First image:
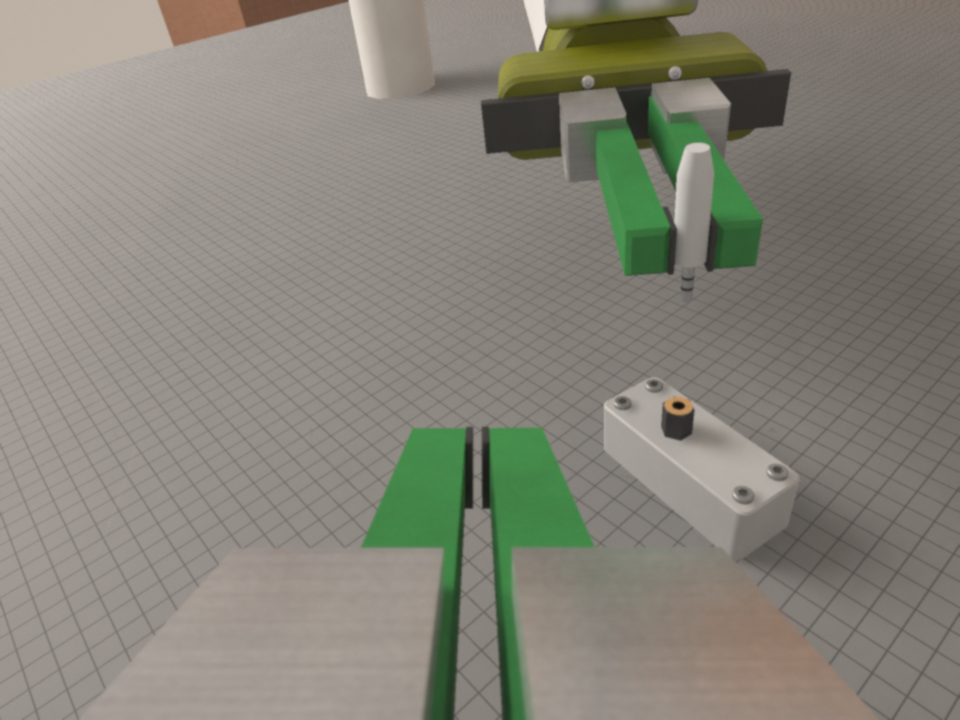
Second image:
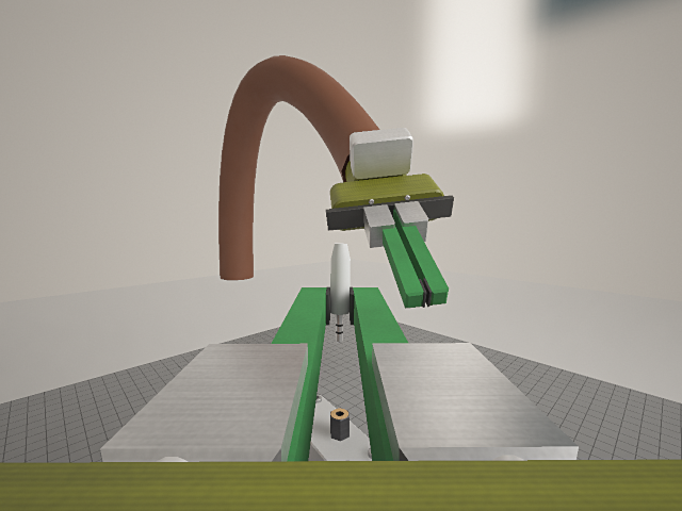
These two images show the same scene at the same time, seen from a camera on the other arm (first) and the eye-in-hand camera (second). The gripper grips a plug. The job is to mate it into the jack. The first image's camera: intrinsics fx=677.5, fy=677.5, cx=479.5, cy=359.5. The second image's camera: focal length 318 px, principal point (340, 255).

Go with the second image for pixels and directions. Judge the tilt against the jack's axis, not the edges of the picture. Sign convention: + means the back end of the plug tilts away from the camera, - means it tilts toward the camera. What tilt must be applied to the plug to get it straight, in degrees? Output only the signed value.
-2.1
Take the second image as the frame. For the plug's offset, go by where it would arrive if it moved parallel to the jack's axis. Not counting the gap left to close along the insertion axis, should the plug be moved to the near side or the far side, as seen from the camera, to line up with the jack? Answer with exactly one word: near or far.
far
